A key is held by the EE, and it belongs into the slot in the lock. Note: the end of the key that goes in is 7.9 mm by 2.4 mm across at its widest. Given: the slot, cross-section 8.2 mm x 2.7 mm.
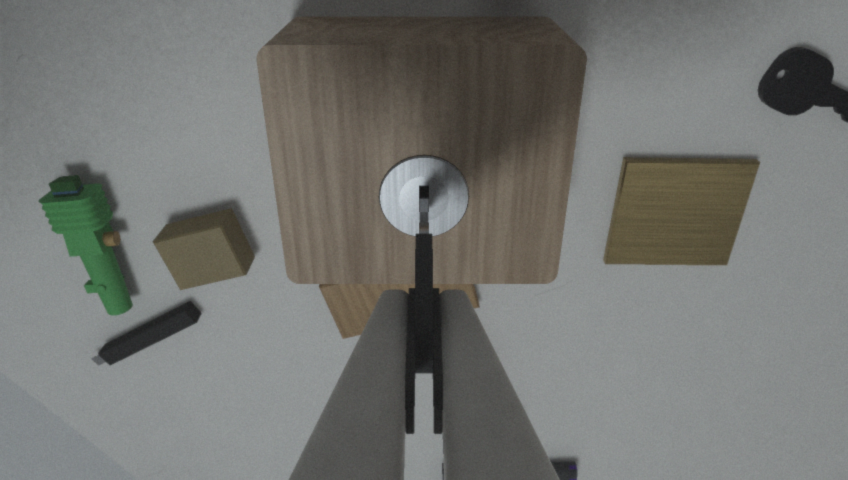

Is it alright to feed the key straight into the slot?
Yes. It's lined up and straight, so guide it straight in.
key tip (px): (423, 200)
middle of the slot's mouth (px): (423, 198)
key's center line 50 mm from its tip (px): (423, 309)
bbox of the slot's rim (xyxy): [419, 185, 428, 211]
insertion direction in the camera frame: [0.00, -0.50, 0.87]
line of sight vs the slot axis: 26°
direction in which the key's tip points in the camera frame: [0.00, -0.50, 0.87]
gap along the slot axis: 1.2 mm
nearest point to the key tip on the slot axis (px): (423, 200)
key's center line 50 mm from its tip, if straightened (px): (423, 309)
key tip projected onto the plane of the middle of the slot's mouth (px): (423, 198)
